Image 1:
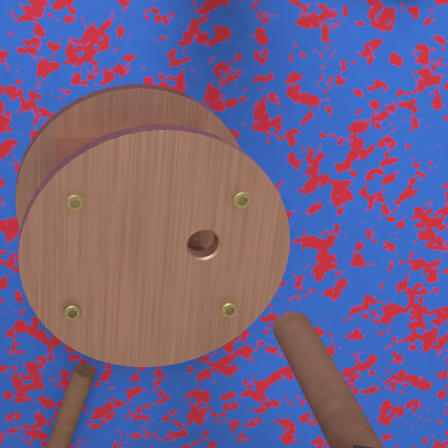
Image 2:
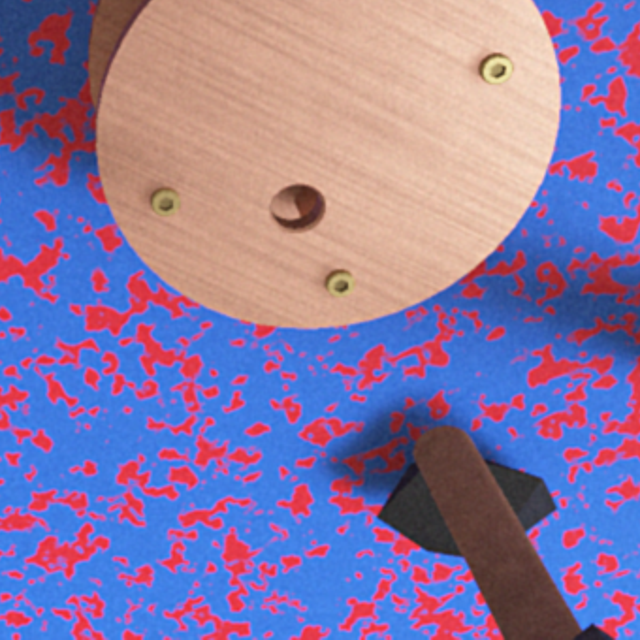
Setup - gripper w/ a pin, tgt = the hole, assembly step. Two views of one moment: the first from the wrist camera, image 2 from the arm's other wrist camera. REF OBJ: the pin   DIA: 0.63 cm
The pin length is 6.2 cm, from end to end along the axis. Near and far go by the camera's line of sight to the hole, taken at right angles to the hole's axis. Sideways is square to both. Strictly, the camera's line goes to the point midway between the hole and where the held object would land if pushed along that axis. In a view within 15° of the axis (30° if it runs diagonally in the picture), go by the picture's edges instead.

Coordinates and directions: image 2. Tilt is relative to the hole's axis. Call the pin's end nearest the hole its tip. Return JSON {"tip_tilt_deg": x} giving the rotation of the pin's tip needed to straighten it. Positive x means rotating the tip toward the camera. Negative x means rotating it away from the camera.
{"tip_tilt_deg": 2}
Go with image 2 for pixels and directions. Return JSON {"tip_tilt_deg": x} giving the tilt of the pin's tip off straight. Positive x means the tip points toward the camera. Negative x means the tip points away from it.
{"tip_tilt_deg": -2}
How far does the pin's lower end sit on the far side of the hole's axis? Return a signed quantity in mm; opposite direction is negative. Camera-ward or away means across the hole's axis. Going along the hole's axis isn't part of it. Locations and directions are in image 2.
9.1
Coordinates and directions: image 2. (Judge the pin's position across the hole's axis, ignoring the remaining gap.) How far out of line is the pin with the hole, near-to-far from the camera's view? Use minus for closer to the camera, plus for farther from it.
+9.1 mm
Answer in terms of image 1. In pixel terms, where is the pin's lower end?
[291, 327]
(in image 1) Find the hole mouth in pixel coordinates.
[203, 245]
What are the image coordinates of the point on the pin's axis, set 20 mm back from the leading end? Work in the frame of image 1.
[338, 414]
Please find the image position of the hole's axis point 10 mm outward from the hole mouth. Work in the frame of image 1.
[215, 268]
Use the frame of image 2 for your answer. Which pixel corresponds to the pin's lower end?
[442, 449]
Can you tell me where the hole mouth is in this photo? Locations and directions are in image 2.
[297, 208]
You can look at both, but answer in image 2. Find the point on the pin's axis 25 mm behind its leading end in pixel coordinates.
[538, 627]
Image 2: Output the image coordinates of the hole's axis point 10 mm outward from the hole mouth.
[312, 243]
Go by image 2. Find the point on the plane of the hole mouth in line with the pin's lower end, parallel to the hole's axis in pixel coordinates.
[344, 249]
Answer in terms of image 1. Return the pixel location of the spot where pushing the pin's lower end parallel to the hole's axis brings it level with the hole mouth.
[217, 208]
